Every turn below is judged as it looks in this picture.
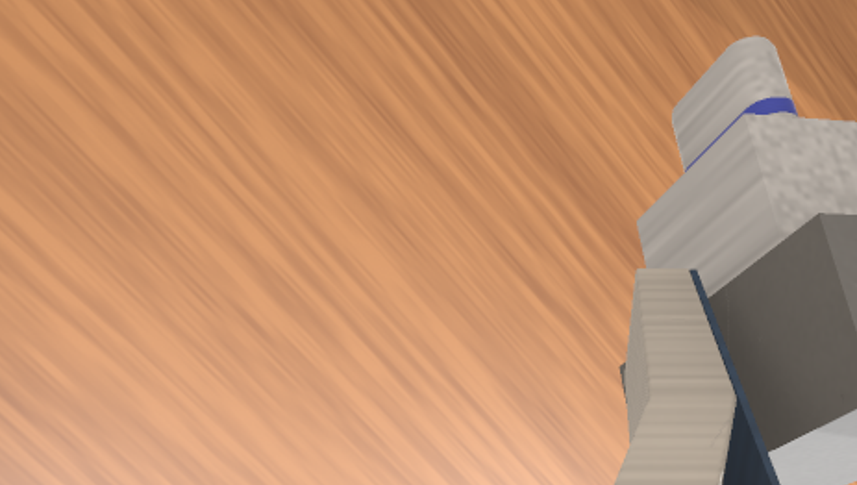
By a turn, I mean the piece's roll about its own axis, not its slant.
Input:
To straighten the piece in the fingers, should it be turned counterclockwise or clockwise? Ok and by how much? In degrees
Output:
Counterclockwise, 16°
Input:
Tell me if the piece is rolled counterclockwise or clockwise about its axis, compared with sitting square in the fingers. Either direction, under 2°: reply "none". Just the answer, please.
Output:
Clockwise
